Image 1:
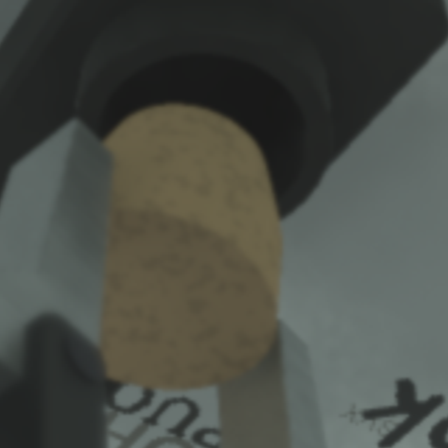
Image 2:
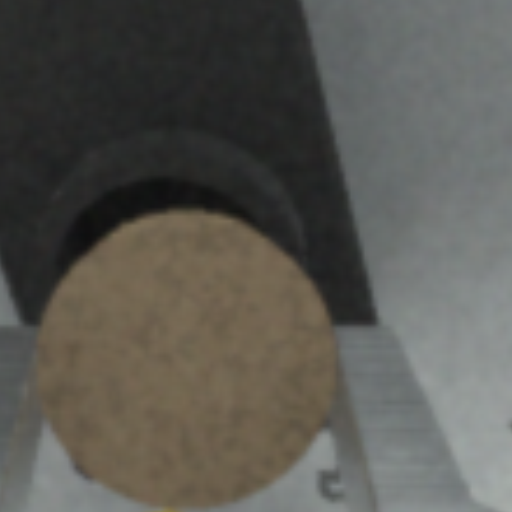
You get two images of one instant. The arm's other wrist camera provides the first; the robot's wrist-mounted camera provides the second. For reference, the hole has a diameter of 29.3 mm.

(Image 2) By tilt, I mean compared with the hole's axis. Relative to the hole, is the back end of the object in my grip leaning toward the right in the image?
Yes
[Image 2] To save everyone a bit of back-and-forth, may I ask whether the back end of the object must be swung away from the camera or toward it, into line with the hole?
Away
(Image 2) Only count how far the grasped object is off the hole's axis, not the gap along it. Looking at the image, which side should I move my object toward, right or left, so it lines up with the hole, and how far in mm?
Left, 3 mm
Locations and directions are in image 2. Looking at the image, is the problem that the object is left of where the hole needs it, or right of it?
It's right of it.
